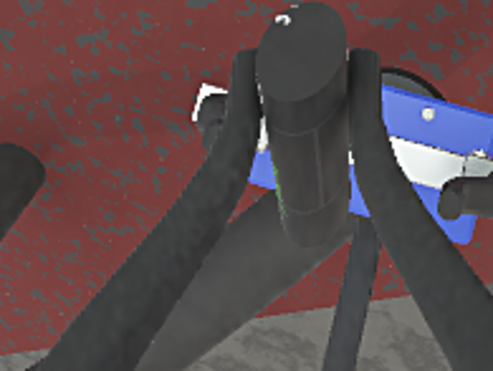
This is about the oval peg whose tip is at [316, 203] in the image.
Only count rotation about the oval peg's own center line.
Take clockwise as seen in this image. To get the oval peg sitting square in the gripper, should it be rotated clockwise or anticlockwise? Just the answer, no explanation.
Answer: anticlockwise
